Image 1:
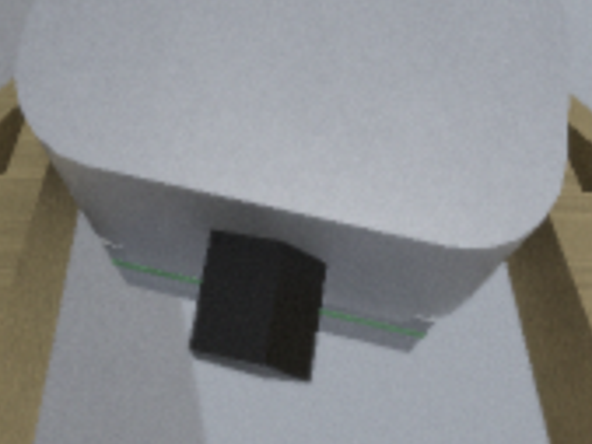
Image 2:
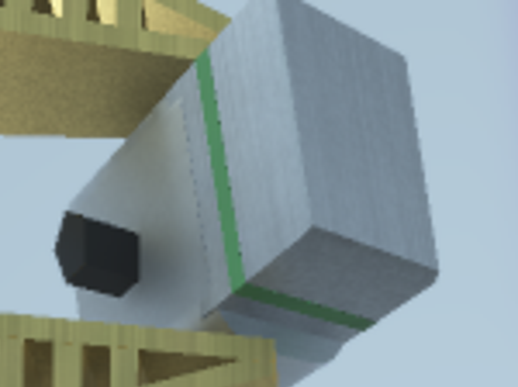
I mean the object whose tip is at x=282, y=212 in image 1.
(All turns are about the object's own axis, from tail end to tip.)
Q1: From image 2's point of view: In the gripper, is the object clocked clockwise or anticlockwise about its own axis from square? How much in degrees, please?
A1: anticlockwise, 10 degrees
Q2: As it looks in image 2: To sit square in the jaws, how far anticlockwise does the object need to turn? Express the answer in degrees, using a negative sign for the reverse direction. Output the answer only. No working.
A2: -10
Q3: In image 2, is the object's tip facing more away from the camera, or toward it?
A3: toward
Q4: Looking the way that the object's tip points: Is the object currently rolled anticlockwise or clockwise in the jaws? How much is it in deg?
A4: clockwise, 10 degrees
